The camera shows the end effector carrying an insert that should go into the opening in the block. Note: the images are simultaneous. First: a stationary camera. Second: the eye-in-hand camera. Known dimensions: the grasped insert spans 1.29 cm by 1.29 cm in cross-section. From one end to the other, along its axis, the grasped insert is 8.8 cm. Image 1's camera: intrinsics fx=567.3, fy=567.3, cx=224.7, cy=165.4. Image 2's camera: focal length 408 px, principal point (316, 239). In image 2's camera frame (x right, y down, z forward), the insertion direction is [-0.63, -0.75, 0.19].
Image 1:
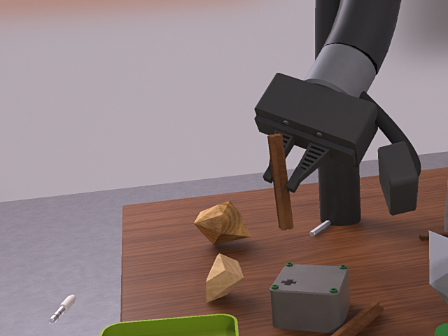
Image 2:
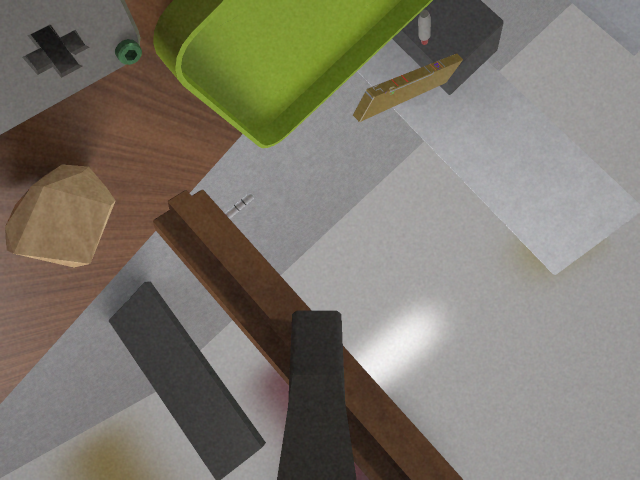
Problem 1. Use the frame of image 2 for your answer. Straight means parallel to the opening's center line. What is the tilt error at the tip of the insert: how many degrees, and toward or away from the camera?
2° toward the camera
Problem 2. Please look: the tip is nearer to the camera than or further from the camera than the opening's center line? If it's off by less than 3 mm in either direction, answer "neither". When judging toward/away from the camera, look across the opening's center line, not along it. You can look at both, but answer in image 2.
neither
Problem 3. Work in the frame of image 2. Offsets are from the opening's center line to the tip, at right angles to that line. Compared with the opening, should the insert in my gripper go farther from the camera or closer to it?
It should go farther from the camera.
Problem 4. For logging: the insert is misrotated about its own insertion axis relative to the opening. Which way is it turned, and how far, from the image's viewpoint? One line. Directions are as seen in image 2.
clockwise 11 degrees
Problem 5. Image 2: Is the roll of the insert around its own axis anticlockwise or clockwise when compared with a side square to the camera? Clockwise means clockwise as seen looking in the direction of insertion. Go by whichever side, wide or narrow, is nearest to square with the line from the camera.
Clockwise
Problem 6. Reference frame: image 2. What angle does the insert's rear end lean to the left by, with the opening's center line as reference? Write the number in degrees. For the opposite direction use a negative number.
-4
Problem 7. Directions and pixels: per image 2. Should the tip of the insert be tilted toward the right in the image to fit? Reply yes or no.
yes
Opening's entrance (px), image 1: (289, 282)
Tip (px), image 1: (286, 228)
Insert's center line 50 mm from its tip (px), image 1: (279, 176)
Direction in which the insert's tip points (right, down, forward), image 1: [0.14, 0.97, 0.22]
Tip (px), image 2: (178, 208)
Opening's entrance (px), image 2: (57, 51)
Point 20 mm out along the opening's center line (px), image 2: (100, 107)
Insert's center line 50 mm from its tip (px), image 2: (331, 383)
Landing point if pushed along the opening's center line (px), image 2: (56, 49)
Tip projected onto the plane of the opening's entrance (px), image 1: (289, 282)
